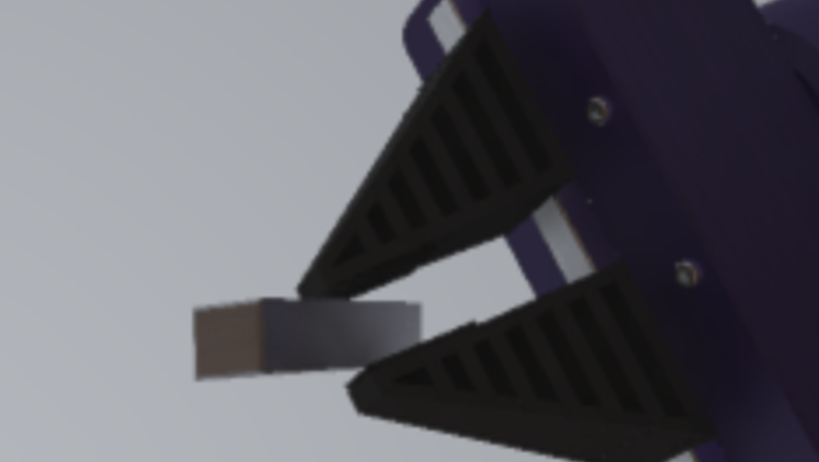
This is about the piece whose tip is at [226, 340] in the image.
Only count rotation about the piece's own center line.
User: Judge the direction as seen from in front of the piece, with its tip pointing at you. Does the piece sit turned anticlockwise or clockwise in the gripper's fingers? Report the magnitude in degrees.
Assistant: Clockwise, 25°
